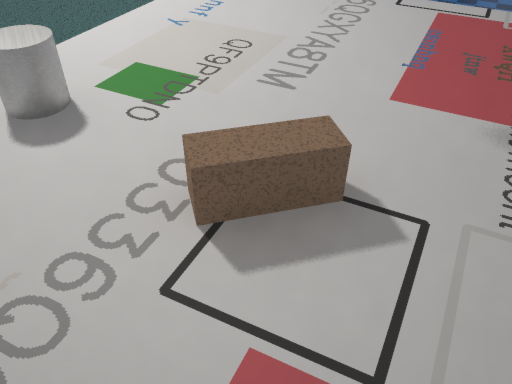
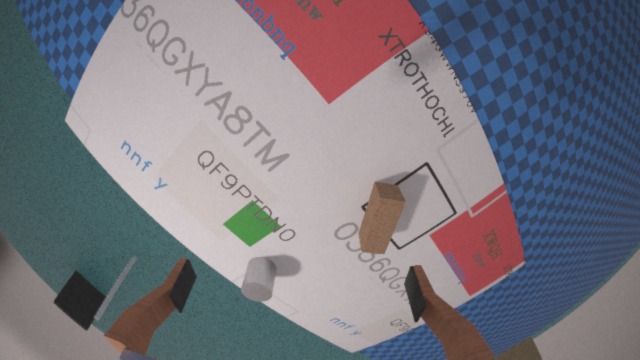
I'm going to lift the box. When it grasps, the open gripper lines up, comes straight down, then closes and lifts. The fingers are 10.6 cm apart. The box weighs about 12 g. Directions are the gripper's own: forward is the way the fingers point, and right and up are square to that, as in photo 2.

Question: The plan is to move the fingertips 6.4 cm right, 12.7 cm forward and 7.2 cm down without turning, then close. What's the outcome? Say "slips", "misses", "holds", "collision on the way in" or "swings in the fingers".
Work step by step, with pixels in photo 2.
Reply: Open fingertips: (319, 227) and (419, 226)
Their height above the table: 0.9 cm
Way in: clear.
The fingers overlap it by 2.0 cm from their tips.
Width at the pads: 2.6 cm
Once gripped, the pads press on it about 5° from head-on.
Weight: about 12 g
Center of mass: (379, 219), 1.5 cm horizontally from the middle of where it's gripped
The pads can hold that.
Answer: holds
